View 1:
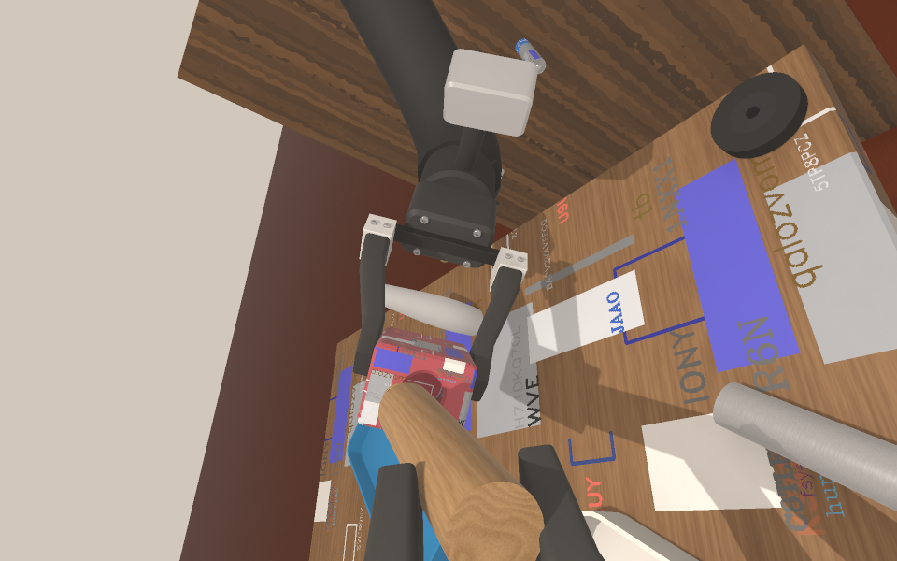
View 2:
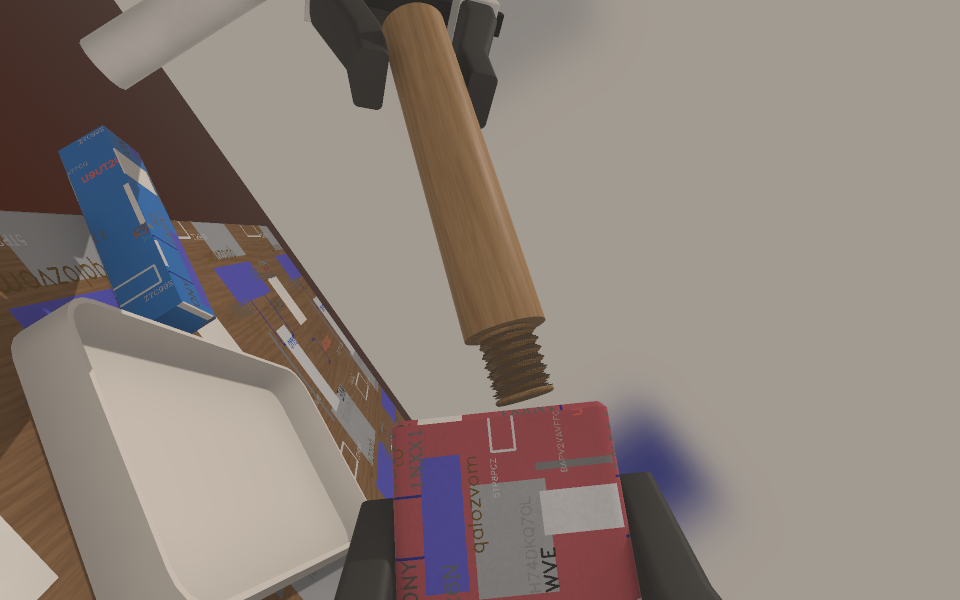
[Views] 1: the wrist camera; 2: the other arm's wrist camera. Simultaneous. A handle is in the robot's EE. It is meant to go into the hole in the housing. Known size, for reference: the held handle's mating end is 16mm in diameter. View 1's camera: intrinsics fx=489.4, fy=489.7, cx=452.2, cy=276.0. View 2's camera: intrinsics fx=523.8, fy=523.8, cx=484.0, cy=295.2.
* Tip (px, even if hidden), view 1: [399, 401]
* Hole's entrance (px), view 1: [423, 393]
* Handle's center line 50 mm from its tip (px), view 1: [423, 434]
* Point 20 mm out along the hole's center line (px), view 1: [423, 406]
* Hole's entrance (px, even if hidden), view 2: [490, 422]
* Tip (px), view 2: [525, 398]
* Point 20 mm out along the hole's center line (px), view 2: [483, 343]
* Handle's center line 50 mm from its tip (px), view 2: [472, 223]
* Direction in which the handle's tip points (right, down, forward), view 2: [0.28, 0.92, -0.27]
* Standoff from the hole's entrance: 5.5 mm
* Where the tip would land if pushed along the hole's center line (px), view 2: [528, 420]
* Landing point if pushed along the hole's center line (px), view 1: [400, 398]
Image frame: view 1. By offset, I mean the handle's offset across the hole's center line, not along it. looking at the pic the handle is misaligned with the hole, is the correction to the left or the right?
to the right
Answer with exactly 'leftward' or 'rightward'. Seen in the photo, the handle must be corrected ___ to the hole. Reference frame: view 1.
rightward
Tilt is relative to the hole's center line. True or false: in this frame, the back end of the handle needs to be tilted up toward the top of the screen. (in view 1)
False
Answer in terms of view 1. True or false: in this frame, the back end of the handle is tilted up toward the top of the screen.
True
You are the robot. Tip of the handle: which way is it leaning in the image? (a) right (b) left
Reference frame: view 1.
b
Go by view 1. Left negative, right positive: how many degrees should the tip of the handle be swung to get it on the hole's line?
11.3°
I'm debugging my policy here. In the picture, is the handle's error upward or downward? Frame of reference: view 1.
Downward
